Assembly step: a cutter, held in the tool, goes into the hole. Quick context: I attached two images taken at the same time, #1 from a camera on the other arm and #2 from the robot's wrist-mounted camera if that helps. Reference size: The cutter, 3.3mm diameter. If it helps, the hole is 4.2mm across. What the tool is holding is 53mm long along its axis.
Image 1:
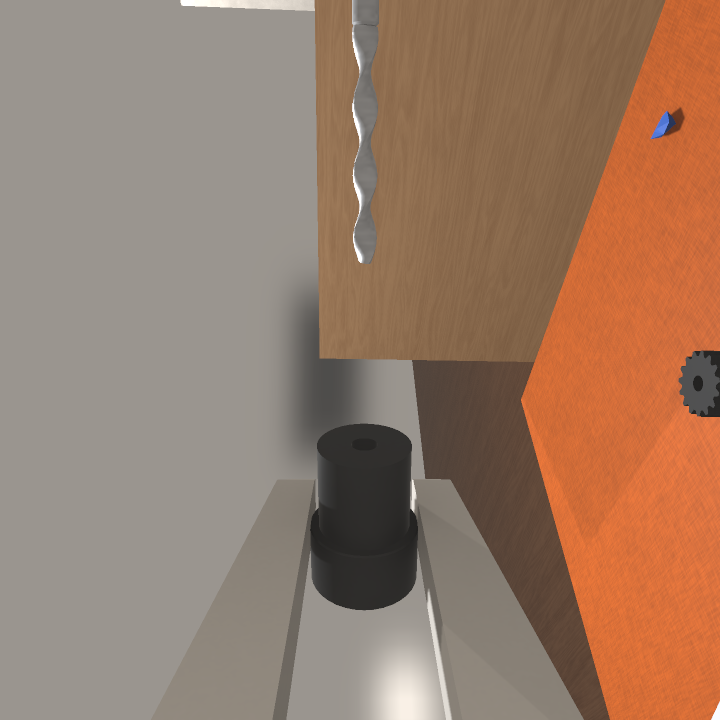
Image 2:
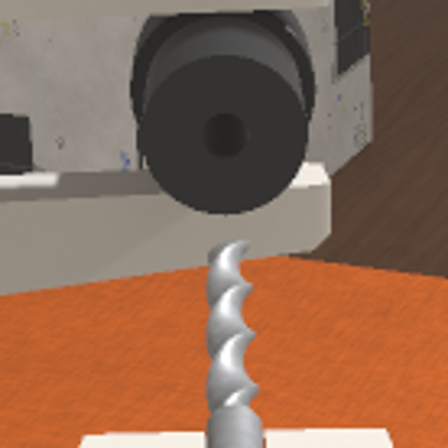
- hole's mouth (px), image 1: (364,444)
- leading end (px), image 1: (364,261)
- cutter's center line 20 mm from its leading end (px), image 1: (365,106)
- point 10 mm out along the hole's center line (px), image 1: (364,385)
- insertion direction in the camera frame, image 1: [0.00, 0.94, 0.33]
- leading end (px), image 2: (228,251)
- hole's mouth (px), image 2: (224,135)
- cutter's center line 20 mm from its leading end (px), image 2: (231,363)
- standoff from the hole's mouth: 29 mm
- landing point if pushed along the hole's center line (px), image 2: (224,135)
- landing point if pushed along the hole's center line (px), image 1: (364,444)
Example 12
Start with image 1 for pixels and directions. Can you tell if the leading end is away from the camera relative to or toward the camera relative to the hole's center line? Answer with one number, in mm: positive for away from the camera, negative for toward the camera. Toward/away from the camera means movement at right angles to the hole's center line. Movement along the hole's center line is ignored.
0
